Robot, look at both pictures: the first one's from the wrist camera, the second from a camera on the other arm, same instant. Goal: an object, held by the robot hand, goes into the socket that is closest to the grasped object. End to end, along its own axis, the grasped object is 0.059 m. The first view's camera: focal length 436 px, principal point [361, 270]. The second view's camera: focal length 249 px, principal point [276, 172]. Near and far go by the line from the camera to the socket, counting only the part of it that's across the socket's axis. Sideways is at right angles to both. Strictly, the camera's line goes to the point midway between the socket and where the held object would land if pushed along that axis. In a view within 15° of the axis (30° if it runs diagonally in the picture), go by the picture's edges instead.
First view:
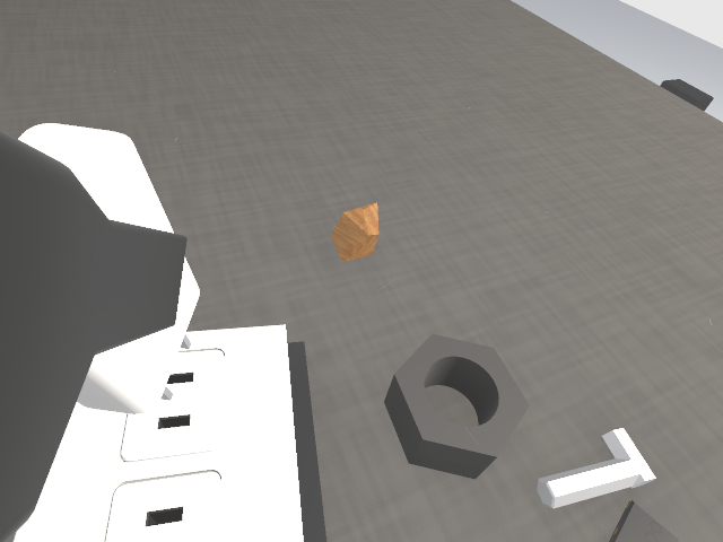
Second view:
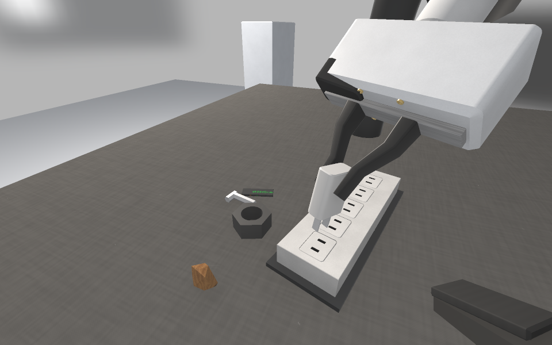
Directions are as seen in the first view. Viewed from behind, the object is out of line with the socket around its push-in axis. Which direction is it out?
Clockwise
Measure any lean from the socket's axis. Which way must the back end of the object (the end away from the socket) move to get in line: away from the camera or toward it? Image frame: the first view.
Away from the camera
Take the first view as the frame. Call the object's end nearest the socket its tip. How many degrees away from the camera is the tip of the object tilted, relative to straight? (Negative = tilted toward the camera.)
6°
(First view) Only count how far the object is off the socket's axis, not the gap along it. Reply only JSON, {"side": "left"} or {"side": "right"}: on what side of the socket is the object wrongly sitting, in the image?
{"side": "right"}
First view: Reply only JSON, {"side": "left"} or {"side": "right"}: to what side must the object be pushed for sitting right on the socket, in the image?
{"side": "left"}
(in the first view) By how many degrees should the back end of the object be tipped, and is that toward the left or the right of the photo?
7°, toward the right.
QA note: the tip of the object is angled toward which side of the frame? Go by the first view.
Right
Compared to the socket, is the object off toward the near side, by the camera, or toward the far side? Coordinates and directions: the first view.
Toward the near side, 2.5 mm.
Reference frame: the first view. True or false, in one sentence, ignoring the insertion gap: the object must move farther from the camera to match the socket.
True, it must move farther from the camera.
